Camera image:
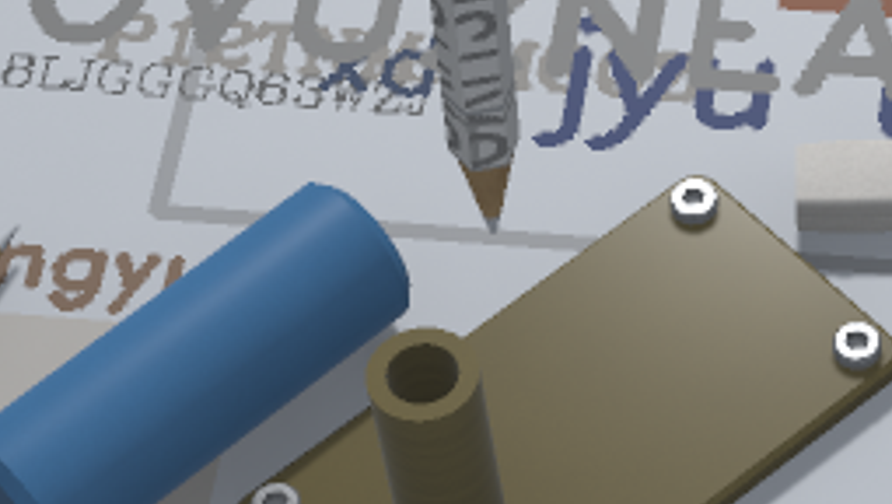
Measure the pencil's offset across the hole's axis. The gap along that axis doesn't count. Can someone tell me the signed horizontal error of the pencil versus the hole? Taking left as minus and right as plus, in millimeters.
+12.0 mm
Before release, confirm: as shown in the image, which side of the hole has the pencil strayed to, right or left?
Right
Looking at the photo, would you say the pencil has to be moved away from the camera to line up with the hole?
Yes
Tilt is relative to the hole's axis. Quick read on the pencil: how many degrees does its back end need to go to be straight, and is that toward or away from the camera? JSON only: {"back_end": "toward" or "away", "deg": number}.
{"back_end": "away", "deg": 3.8}
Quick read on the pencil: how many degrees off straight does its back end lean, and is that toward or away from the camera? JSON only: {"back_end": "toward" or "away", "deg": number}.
{"back_end": "toward", "deg": 3.8}
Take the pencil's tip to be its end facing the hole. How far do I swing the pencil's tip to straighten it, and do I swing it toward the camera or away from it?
3.8°, toward the camera
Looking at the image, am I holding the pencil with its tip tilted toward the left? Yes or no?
Yes
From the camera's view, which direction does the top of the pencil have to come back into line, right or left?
Left
